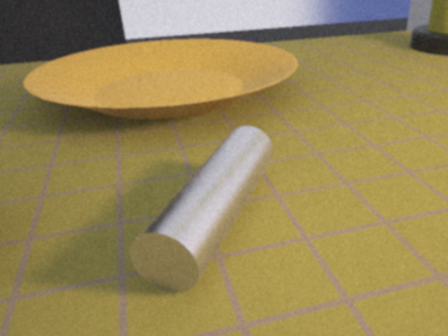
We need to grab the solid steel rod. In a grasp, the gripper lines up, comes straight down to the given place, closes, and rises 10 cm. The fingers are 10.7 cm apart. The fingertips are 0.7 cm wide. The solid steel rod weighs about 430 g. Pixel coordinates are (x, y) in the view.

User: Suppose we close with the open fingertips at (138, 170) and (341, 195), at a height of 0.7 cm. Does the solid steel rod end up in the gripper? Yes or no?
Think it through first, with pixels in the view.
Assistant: Way in: clear.
The fingers overlap it by 1.9 cm from their tips.
Width at the pads: 2.6 cm
Once gripped, the pads press on it head-on.
Weight: about 430 g
Center of mass: (216, 194), 2.3 cm horizontally from the middle of where it's gripped
The pads can hold that.
Answer: Yes
